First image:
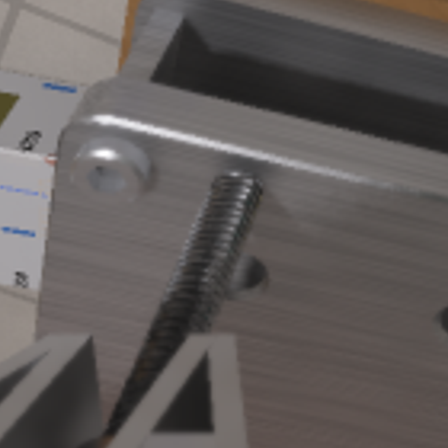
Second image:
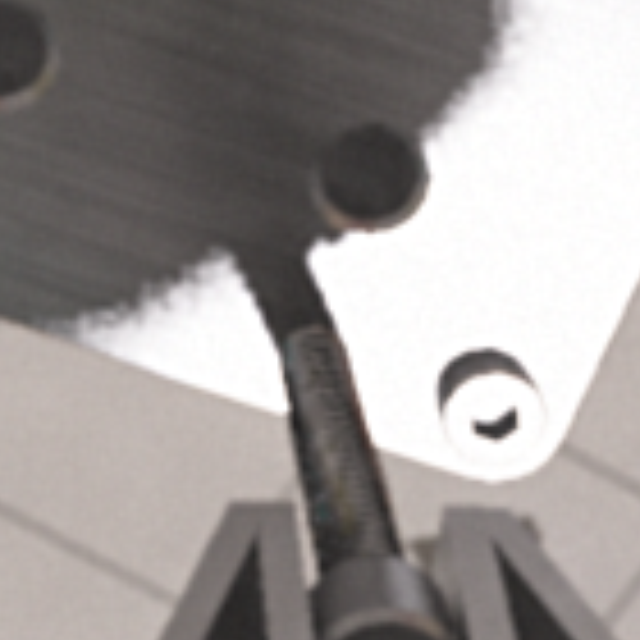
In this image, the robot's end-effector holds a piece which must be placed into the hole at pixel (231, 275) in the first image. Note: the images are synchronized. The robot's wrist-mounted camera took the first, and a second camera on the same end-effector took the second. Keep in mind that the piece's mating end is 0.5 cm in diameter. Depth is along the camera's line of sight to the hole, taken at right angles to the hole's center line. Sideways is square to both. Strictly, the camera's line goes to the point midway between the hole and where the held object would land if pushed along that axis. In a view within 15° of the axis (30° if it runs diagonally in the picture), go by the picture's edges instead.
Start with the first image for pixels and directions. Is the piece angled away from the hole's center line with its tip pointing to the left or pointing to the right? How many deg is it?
0 degrees
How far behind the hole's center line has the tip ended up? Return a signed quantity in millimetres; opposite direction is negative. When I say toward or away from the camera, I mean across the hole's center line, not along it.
-12.5
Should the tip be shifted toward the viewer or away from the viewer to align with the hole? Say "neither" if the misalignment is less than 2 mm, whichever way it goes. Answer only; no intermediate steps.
away
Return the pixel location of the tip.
[238, 187]
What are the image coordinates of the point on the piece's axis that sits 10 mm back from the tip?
[203, 272]
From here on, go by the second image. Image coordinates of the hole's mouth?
[371, 180]
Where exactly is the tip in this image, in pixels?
[315, 358]
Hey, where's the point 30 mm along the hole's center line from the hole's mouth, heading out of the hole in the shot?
[451, 424]
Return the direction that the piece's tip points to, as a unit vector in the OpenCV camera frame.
[0.07, -0.28, 0.96]
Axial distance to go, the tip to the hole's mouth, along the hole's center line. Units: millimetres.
0.2 mm
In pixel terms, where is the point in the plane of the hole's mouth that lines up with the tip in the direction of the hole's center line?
[314, 357]
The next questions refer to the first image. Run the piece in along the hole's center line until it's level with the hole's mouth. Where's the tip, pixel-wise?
[238, 186]
